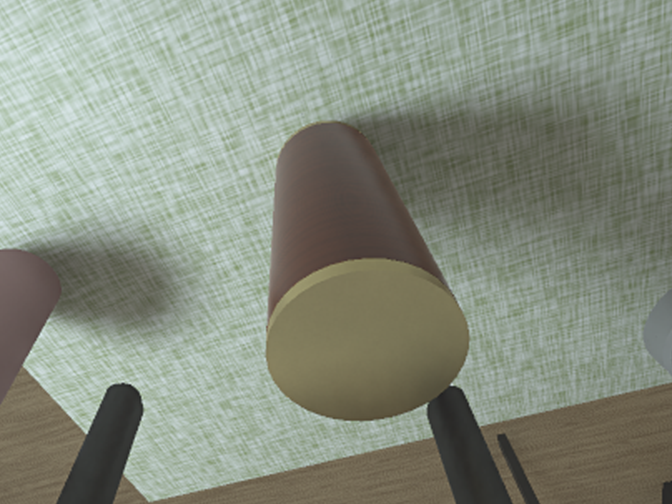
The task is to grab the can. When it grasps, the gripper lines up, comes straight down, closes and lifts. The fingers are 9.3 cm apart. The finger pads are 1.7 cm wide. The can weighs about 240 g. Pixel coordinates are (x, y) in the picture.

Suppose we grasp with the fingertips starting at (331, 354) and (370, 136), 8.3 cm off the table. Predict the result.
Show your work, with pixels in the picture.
Way in: clear.
The fingers overlap it by 5.1 cm from their tips.
Width at the pads: 5.3 cm
Once gripped, the pads press on it head-on.
Weight: about 240 g
Center of mass: (339, 231), 0.2 cm horizontally from the middle of where it's gripped
The pads can hold that.
Answer: It's held firmly, and lifts cleanly.
